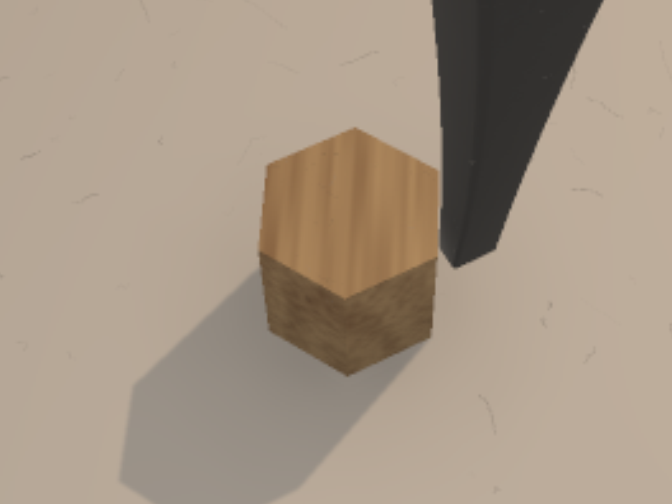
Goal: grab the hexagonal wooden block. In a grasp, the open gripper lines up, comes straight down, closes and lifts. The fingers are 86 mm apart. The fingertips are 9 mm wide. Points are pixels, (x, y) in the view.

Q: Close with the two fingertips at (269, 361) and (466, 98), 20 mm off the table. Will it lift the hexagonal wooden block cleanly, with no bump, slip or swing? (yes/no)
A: yes
